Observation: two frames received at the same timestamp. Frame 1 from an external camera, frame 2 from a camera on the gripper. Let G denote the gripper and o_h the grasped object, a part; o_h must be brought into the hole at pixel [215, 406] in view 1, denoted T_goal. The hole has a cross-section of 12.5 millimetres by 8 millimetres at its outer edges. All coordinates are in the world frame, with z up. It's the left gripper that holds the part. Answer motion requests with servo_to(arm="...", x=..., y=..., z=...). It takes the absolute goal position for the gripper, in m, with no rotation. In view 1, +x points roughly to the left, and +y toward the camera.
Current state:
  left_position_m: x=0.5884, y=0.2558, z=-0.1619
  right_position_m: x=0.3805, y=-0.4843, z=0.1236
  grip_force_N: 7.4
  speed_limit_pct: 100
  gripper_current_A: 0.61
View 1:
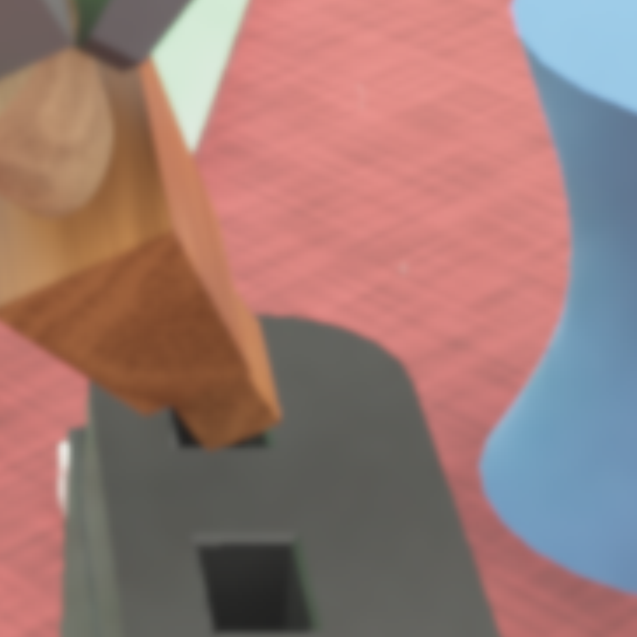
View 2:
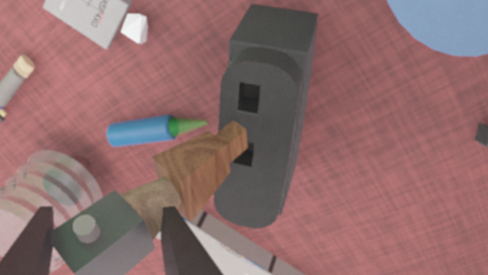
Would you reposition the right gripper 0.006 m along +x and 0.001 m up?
servo_to(arm="right", x=0.3865, y=-0.4843, z=0.1246)
